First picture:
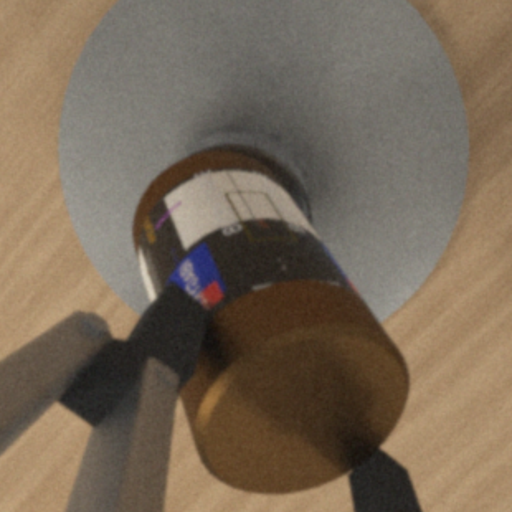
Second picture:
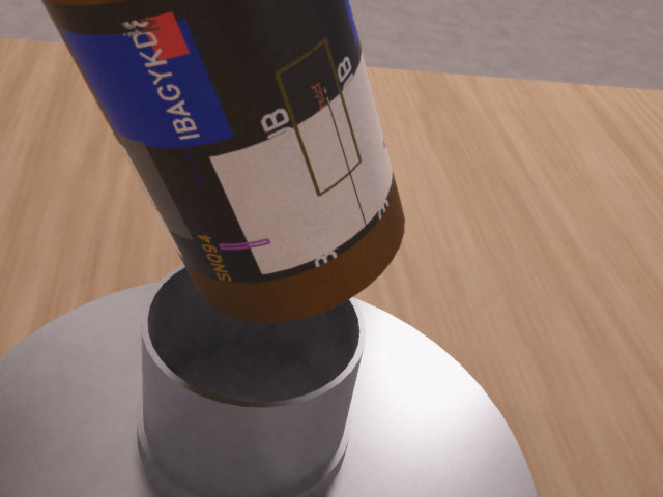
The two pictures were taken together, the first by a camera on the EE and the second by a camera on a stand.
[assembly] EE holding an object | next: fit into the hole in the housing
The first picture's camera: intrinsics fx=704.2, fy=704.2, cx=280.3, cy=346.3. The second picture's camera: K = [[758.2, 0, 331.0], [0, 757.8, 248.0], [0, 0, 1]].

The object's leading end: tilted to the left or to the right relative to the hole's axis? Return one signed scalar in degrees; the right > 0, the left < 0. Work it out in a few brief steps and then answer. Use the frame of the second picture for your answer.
Leading end at (299, 245)
50 mm back along its center line: (233, 77)
If it were straight, that would be at (324, 66)
The difference has a component of 88.9 px to the left
At about 4.64 px/mm, that's 88.9 / 4.64 = 19.2 mm
Its back end leans asin(19.2 / 50) = 23° that way, so its leading end points to the right
Answer: 23

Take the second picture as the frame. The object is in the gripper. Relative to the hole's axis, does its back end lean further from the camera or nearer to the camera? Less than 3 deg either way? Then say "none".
nearer
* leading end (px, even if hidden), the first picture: (211, 225)
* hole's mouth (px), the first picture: (233, 225)
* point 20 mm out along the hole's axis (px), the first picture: (231, 238)
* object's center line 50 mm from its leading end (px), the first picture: (250, 303)
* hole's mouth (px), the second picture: (255, 319)
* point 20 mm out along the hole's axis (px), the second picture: (261, 264)
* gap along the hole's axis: 27.5 mm
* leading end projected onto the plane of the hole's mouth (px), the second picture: (288, 321)
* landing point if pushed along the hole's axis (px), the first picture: (217, 208)

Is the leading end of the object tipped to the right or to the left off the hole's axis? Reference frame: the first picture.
left

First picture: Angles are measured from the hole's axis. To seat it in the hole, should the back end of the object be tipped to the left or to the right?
left
